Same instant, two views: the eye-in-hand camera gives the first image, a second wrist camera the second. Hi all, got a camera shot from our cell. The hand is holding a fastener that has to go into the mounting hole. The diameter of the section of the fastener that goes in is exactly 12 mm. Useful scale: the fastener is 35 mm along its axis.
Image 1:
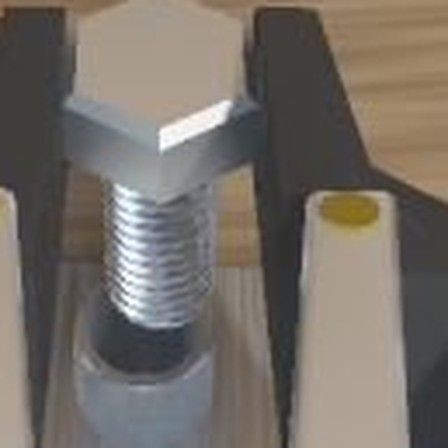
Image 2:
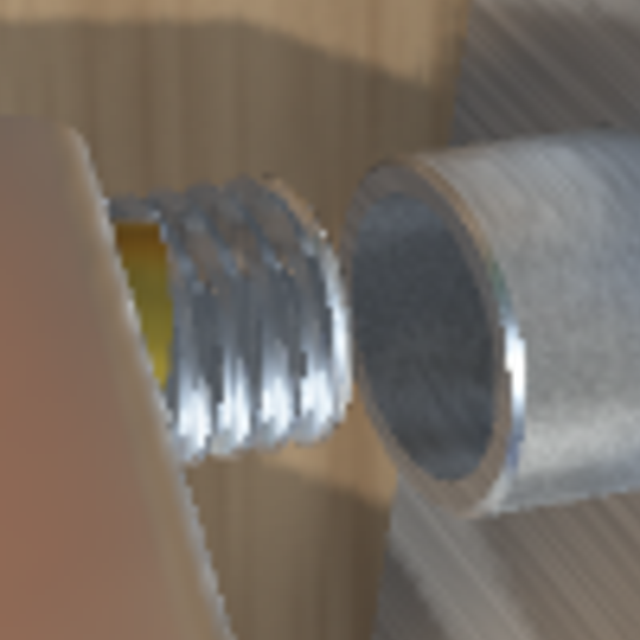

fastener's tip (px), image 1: (160, 284)
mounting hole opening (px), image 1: (143, 324)
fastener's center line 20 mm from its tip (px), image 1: (160, 161)
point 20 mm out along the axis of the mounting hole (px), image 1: (141, 206)
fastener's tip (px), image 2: (294, 307)
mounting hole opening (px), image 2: (420, 335)
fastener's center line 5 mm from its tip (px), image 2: (191, 323)
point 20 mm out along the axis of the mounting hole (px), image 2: (5, 401)
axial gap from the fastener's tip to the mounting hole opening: 6.0 mm
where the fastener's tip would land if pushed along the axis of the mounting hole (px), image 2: (416, 289)
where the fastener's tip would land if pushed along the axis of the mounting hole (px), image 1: (160, 318)
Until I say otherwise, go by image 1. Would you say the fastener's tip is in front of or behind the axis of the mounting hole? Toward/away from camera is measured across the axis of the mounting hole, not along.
behind
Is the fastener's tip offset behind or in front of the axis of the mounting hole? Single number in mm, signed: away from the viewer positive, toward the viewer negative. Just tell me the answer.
0.8
